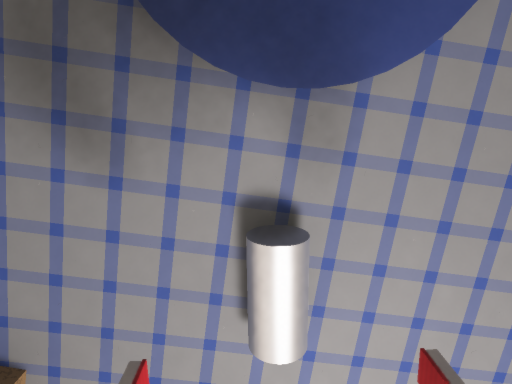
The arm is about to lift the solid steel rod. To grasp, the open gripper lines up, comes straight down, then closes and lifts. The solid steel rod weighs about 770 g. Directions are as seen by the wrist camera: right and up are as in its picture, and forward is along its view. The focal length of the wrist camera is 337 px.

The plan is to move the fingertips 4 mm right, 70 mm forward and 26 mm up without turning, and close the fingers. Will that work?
No

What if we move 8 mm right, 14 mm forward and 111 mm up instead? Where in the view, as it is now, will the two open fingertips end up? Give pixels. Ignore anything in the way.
(178, 88) and (421, 81)

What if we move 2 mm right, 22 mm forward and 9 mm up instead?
(169, 327) and (398, 318)

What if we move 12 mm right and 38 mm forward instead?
(198, 333) and (405, 325)

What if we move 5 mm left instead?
(135, 375) and (404, 364)
